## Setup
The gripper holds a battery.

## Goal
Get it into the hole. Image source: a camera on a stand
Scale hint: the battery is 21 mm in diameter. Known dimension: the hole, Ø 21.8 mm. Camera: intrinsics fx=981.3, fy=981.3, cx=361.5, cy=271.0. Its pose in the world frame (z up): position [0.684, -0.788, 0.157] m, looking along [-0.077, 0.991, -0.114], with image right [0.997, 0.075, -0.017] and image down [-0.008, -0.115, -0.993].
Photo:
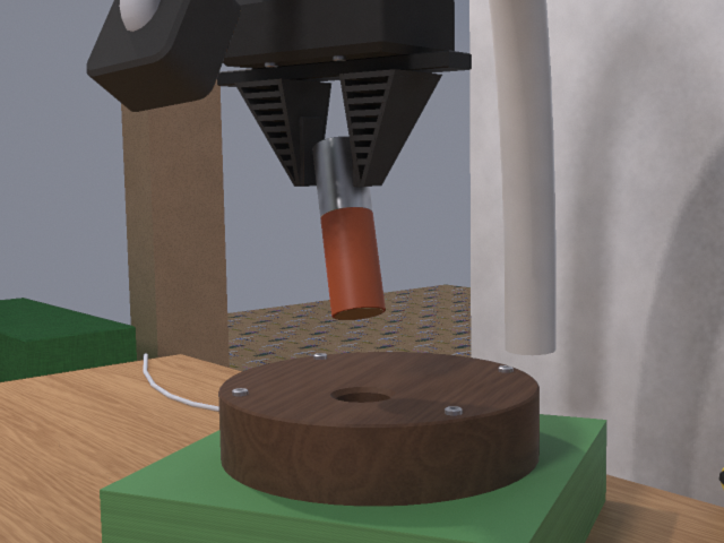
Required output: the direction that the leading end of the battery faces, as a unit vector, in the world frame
[0.13, -0.36, -0.92]

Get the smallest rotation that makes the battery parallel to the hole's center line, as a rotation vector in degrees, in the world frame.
[21, 8, 0]

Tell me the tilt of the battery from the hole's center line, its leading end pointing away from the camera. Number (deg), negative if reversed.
-22

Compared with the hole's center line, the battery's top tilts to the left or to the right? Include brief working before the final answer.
Leading end at (358, 314)
50 mm back along its center line: (343, 192)
If it were straight, that would be at (356, 183)
The difference has a component of 13.3 px to the left
At about 2.57 px/mm, that's 13.3 / 2.57 = 5.2 mm
Its top leans asin(5.2 / 50) = 6° that way, so its leading end points to the right
So: left

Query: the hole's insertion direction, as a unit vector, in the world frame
[0.00, 0.00, -1.00]

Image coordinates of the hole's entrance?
(363, 394)

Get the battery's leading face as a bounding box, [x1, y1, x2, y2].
[331, 307, 385, 320]

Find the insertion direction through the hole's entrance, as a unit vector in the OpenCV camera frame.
[0.02, 0.99, 0.11]

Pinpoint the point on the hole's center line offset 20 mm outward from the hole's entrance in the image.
(362, 343)

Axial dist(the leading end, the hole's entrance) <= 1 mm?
no

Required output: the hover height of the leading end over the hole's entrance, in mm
31.3 mm

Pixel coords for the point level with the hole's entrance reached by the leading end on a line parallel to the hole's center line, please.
(360, 393)

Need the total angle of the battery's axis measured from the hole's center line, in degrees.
23°
